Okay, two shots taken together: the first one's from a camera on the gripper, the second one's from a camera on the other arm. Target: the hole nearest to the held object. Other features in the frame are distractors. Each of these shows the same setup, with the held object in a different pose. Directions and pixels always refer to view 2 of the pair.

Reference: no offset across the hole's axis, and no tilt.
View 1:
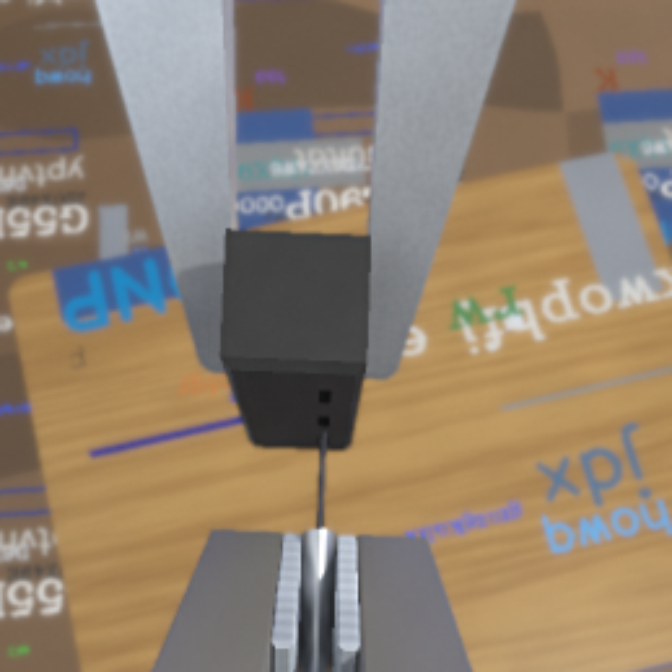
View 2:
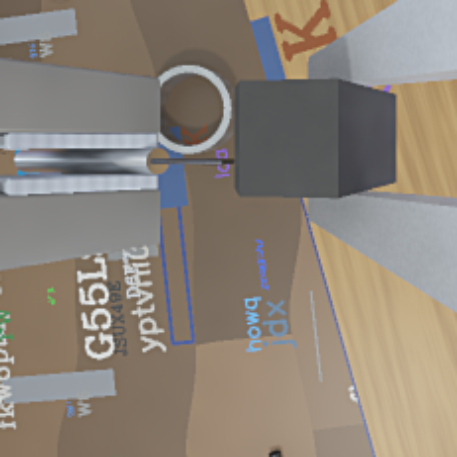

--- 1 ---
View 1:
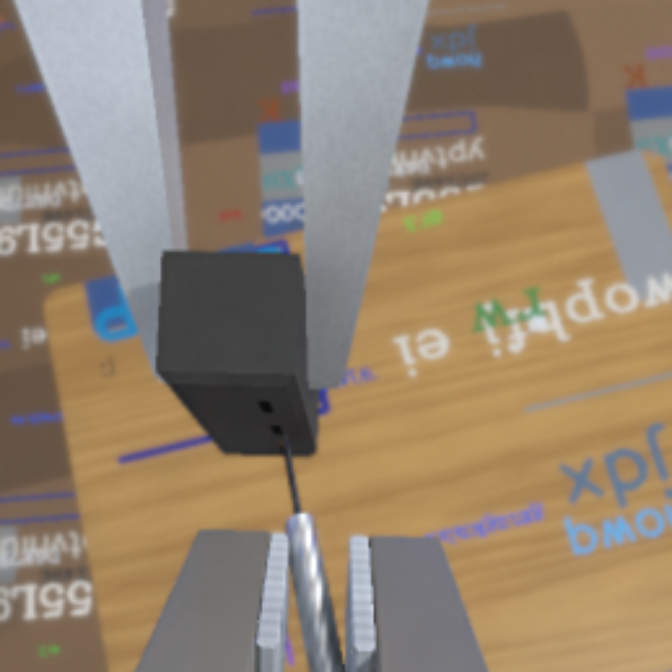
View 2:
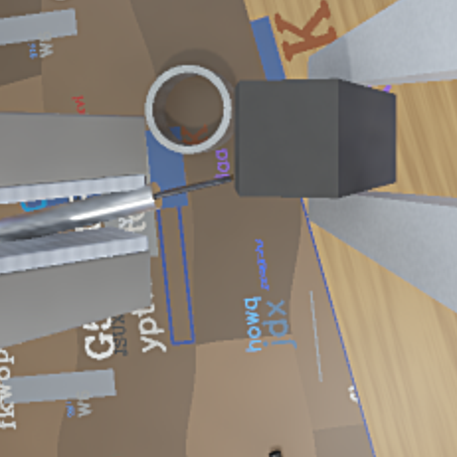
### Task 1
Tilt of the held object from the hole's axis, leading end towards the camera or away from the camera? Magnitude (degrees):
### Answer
16.9° away
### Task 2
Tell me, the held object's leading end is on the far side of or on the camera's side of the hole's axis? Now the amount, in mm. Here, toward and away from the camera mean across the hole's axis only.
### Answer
1.0 mm to the far side
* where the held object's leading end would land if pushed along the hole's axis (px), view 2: (259, 178)
